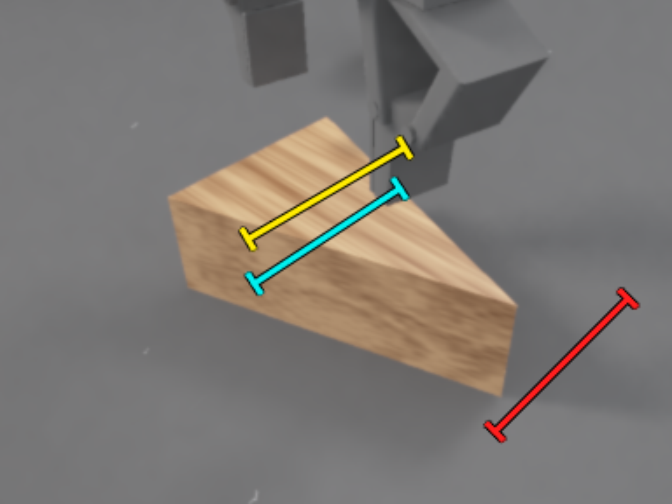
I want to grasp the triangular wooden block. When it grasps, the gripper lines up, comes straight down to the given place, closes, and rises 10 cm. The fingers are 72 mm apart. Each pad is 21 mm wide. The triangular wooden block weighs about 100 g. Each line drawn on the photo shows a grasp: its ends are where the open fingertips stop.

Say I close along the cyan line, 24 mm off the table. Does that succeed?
Yes
